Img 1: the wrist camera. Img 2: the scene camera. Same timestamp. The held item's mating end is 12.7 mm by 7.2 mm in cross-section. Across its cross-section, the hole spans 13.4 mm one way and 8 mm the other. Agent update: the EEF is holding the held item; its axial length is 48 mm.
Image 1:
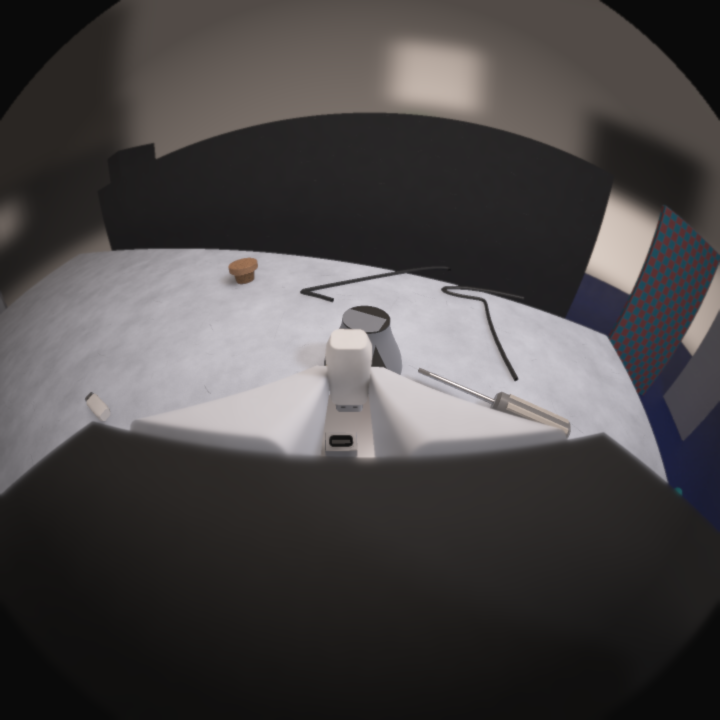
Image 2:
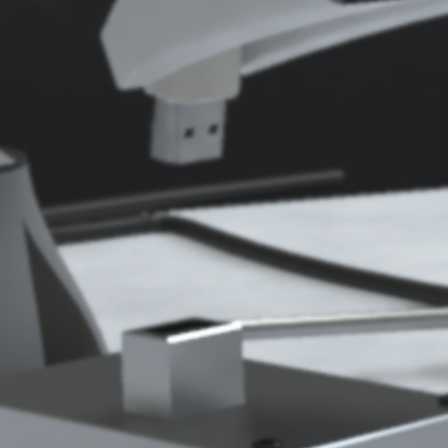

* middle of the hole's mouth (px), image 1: (341, 440)
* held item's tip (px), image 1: (349, 405)
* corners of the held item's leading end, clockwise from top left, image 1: (336, 398), (362, 399), (362, 412), (335, 412)
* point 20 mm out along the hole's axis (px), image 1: (340, 420)
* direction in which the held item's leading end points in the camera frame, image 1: [-0.03, 0.59, 0.80]
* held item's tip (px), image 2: (185, 154)
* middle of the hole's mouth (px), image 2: (181, 327)
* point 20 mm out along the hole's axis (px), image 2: (177, 215)
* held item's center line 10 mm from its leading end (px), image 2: (190, 100)
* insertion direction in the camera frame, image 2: [0.01, 0.96, 0.27]
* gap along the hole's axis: 30.1 mm
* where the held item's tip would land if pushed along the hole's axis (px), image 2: (192, 322)
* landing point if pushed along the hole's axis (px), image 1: (348, 438)

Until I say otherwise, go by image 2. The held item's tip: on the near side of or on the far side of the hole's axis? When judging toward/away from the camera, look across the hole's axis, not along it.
far side

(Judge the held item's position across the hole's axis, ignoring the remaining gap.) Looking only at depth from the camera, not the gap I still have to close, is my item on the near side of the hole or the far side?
It's on the far side.

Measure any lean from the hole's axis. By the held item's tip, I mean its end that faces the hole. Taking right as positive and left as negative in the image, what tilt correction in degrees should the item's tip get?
7°

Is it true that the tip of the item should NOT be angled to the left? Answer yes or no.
yes

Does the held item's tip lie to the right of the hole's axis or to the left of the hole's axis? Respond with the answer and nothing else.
right

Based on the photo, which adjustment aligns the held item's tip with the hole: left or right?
left

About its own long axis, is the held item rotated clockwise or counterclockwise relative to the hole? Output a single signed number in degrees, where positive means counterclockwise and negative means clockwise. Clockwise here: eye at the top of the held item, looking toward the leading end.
-3

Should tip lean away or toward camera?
toward
